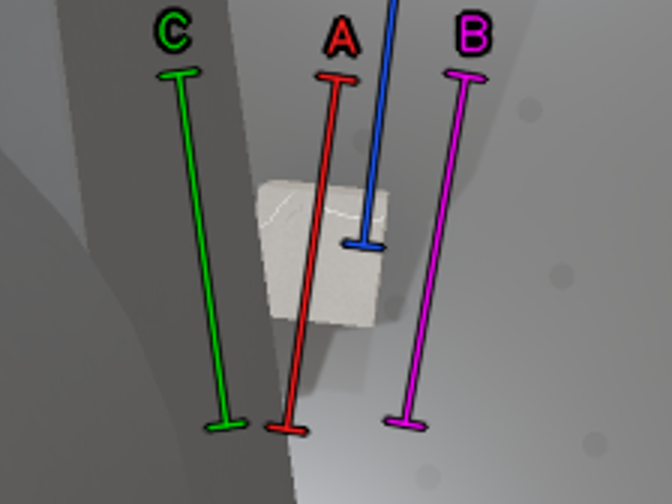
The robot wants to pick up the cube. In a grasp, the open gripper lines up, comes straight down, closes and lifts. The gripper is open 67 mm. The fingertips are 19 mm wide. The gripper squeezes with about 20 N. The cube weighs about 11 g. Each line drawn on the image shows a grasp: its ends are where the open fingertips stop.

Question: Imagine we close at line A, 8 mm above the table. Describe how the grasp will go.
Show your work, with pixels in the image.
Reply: Open fingertips: (286, 429) and (337, 78)
Way in: clear.
The fingers overlap it by 15 mm from their tips.
Width at the pads: 22 mm
Once gripped, the pads press on it head-on.
Weight: about 11 g
Center of mass: (320, 249), 2 mm horizontally from the middle of where it's gripped
The pads can hold that.
Answer: It's held firmly, and lifts cleanly.
